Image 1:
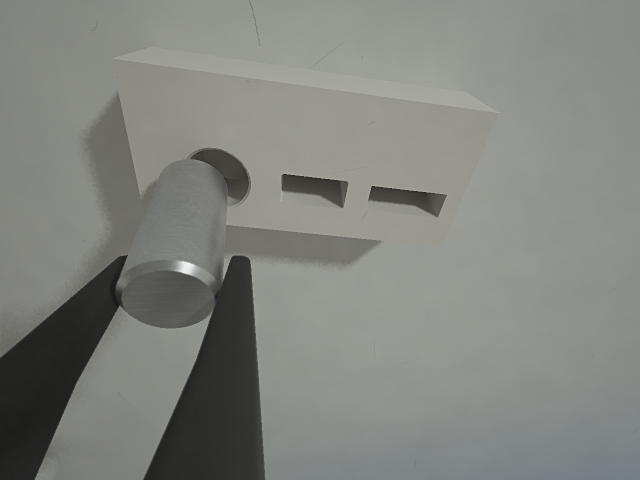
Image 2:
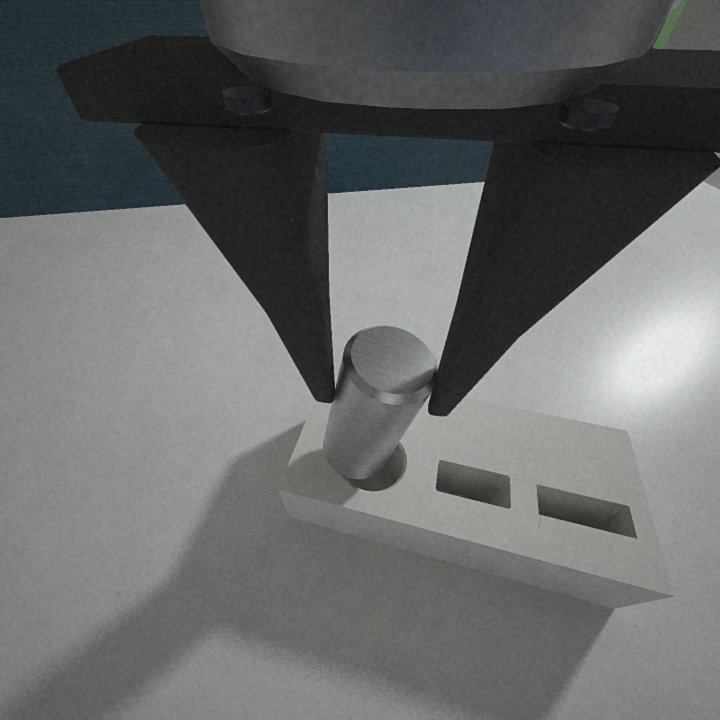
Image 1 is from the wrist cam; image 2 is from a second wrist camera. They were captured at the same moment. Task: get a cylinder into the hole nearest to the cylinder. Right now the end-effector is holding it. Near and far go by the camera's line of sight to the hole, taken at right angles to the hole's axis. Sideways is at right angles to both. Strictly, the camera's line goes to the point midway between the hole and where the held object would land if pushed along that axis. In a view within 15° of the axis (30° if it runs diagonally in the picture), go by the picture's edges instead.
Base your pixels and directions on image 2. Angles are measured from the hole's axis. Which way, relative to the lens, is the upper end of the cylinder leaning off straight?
Toward the lens

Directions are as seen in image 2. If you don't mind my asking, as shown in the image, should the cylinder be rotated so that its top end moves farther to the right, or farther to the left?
Its top end should move 10° farther to the left.

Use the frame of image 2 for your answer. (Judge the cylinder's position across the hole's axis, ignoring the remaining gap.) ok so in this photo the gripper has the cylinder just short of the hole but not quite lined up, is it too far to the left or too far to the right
too far to the left

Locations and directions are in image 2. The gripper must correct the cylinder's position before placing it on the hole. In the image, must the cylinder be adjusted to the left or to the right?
To the right

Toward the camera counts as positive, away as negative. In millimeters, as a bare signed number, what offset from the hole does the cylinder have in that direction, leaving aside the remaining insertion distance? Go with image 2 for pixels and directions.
-0.9

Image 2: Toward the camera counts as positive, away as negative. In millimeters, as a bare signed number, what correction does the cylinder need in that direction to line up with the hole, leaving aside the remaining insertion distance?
0.9
